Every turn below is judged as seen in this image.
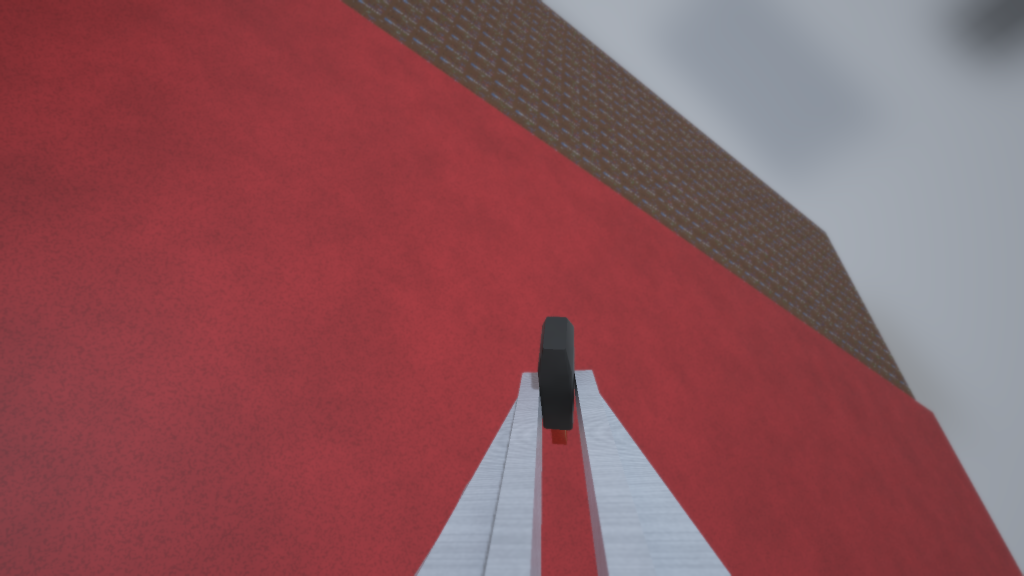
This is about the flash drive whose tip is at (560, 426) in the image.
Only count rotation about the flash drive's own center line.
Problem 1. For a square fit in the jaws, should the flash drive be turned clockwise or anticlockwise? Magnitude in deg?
Anticlockwise, 6 deg
